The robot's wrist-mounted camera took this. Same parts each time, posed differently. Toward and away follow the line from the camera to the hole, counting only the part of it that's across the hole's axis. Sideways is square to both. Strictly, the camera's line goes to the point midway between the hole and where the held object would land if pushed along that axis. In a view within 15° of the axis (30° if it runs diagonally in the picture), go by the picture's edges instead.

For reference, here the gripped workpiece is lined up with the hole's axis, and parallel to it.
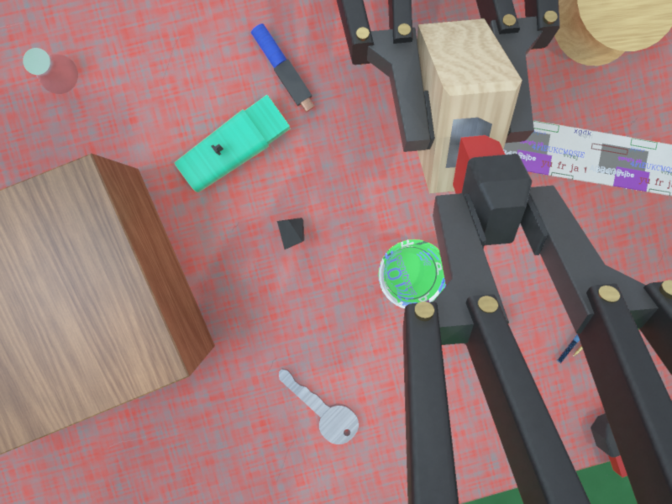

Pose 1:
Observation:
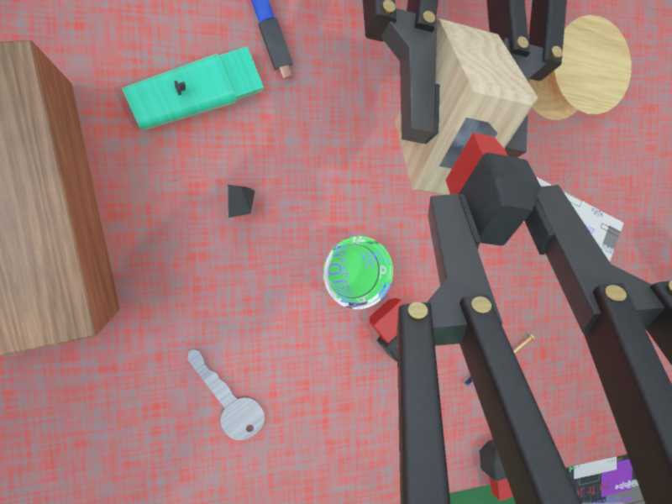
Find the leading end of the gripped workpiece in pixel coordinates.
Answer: [475, 160]
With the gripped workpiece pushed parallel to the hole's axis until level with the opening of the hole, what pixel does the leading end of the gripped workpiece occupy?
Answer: [470, 147]

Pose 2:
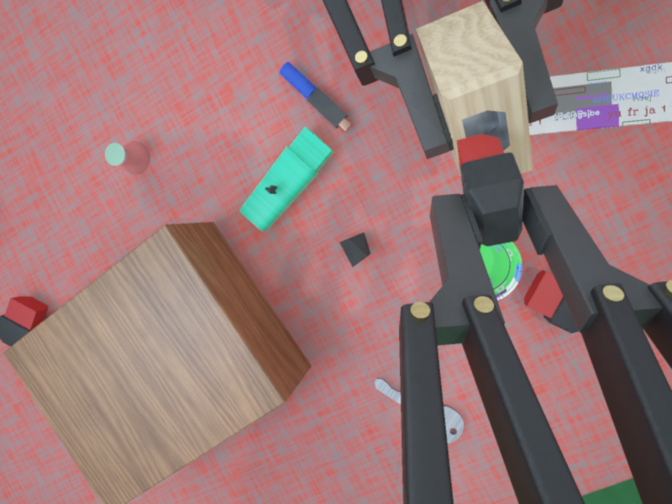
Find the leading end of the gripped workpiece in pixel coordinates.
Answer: [478, 157]
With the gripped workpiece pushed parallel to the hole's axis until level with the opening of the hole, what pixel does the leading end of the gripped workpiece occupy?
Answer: [473, 146]
